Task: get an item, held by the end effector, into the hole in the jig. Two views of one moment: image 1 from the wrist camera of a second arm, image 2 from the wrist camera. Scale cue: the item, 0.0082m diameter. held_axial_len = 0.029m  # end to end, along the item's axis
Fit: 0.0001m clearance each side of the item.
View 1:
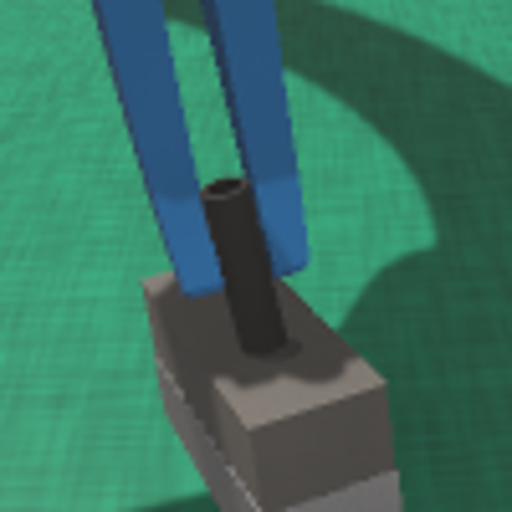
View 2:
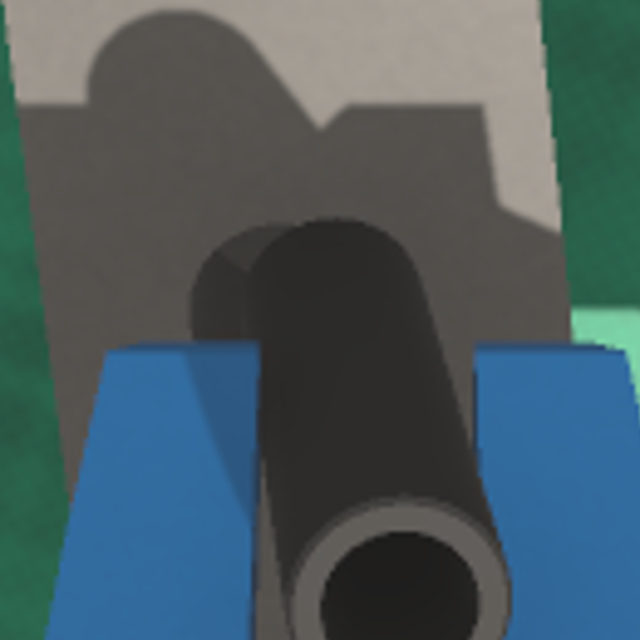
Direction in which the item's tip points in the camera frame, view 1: [0.14, 0.87, 0.47]
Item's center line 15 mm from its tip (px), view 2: [364, 446]
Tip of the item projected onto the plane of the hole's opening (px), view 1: [266, 356]
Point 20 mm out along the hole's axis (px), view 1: [261, 242]
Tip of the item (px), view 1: [264, 342]
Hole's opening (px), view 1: [277, 349]
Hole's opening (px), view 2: [281, 312]
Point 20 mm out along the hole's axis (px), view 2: [267, 503]
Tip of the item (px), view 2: [332, 306]
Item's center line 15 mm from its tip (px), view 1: [243, 264]
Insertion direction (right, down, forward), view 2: [0.00, -0.16, 0.99]
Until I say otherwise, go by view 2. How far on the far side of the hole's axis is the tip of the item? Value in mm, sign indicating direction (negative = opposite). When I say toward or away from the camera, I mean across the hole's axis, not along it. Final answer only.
-1
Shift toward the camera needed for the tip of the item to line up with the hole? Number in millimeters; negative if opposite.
-1
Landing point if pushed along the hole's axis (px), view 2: [333, 284]
